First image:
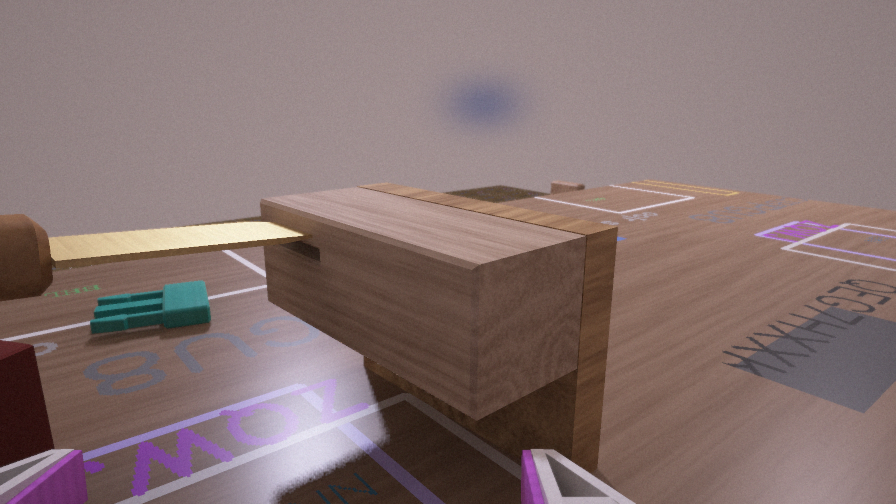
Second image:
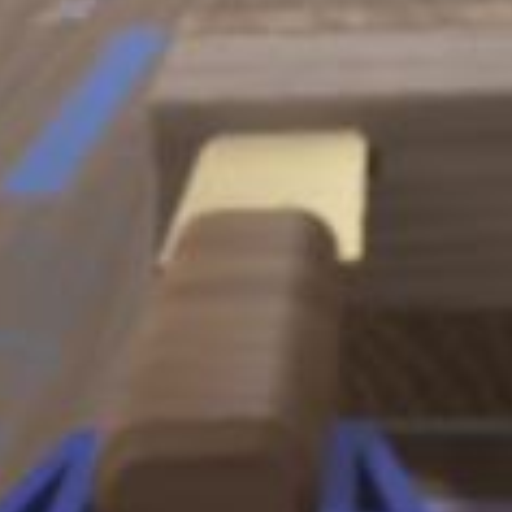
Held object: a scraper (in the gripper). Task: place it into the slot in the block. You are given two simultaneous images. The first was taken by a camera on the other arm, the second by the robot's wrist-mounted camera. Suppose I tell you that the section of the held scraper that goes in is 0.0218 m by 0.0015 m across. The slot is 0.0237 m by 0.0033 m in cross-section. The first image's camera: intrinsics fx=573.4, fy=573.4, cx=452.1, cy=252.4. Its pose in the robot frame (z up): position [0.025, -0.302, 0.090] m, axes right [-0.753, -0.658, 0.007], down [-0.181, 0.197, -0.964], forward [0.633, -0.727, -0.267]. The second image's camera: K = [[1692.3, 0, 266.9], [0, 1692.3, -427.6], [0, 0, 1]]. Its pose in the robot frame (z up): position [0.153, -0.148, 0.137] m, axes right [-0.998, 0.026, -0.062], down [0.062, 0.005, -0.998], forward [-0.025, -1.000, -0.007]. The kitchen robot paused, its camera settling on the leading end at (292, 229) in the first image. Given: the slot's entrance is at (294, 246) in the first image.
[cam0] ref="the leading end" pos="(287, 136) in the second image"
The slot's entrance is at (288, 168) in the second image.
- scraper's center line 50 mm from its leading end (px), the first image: (59, 251)
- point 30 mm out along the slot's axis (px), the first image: (171, 269)
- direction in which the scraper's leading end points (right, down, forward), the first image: [0.72, -0.11, 0.68]
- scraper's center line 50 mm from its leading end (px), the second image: (260, 261)
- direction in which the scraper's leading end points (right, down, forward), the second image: [0.07, 0.06, 1.00]
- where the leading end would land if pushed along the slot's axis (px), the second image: (287, 135)
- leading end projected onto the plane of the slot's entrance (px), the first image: (293, 229)

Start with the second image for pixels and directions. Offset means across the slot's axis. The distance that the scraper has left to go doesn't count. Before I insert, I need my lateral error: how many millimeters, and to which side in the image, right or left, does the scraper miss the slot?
1 mm, left

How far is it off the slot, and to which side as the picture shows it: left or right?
1 mm to the left

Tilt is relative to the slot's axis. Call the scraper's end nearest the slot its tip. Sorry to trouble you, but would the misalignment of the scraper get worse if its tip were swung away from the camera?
Yes

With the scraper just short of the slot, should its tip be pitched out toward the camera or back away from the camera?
Out toward the camera

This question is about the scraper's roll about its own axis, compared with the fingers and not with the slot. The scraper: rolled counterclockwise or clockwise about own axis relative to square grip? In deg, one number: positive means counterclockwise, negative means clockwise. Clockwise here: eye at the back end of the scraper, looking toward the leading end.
0

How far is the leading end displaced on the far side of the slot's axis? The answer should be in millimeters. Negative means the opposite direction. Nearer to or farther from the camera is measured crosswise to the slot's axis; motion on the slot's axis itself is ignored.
-5

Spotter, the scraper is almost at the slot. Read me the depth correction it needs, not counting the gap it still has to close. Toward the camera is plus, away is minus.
-5 mm

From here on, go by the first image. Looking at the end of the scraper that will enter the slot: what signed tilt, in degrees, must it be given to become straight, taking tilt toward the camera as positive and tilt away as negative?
2°
